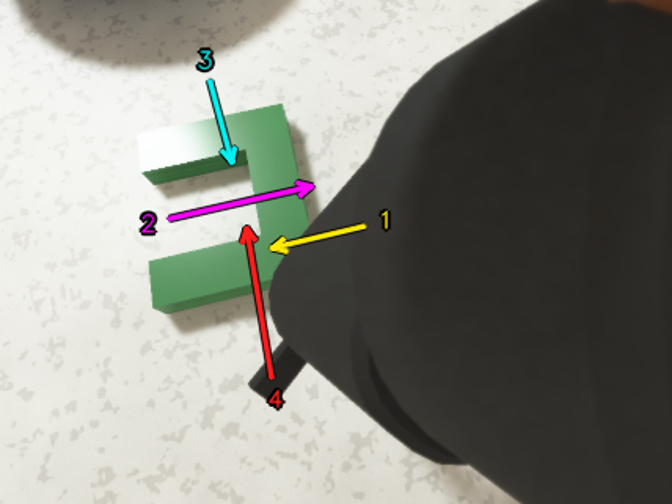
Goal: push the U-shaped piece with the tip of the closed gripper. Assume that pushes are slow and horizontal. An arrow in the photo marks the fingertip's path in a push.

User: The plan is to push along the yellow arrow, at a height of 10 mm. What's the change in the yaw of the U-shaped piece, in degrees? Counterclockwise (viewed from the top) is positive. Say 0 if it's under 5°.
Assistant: -20
